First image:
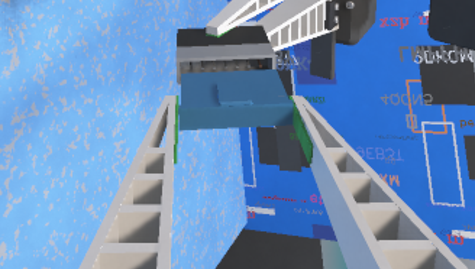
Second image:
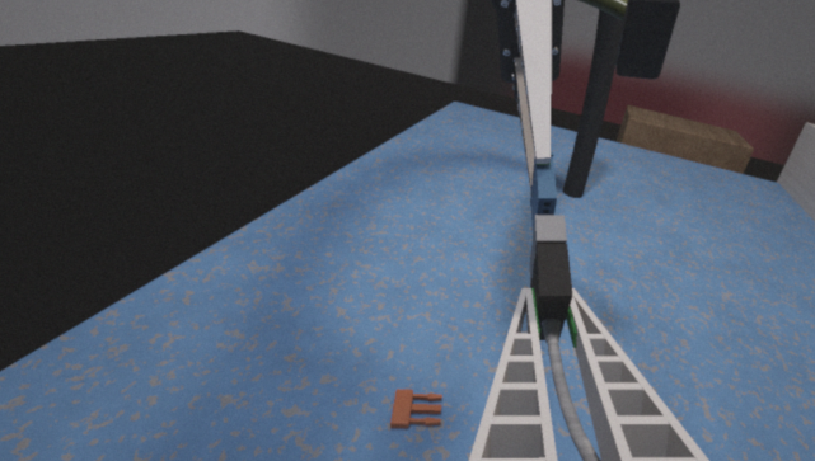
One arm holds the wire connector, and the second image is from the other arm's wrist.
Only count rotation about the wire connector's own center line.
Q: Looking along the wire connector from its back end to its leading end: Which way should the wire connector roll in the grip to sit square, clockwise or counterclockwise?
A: Clockwise
